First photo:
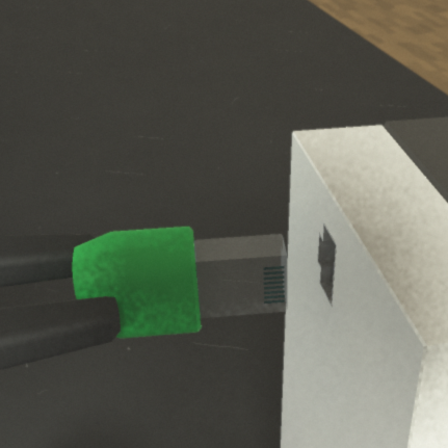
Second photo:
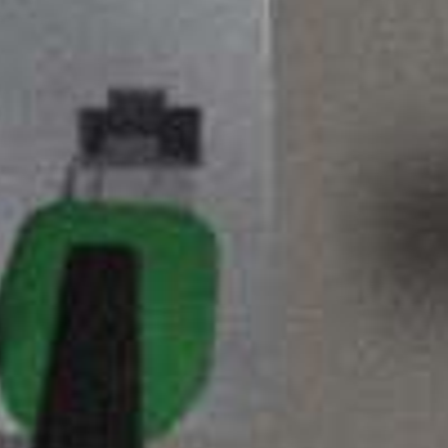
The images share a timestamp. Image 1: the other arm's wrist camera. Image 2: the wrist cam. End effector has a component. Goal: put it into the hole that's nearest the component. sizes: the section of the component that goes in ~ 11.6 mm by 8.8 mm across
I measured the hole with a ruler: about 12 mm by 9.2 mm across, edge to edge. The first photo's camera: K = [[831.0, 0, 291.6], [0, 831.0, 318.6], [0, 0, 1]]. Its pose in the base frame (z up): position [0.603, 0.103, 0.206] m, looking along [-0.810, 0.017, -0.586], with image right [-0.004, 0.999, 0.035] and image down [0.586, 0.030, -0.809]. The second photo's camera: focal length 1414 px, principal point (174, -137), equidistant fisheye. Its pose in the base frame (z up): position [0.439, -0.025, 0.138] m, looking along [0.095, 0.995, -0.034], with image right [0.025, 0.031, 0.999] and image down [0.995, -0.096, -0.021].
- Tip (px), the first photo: (284, 272)
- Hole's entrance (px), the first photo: (327, 264)
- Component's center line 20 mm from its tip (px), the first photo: (167, 281)
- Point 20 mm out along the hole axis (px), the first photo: (214, 277)
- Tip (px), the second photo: (133, 187)
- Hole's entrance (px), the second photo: (139, 138)
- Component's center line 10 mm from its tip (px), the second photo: (123, 236)
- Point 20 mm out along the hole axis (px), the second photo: (129, 254)
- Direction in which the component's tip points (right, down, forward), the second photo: [0.07, -0.23, 0.97]
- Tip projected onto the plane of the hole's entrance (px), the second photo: (137, 144)
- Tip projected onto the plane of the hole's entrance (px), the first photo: (329, 268)
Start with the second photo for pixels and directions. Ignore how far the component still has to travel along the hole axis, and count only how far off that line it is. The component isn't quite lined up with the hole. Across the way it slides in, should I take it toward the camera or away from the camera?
toward
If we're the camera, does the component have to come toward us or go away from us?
toward us
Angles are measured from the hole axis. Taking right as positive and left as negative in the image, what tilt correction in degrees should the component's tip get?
-3°
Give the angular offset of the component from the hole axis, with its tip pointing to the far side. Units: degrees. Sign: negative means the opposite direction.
6
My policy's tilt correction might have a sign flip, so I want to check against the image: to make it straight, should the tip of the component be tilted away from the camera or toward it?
The tip should be tilted toward the camera.
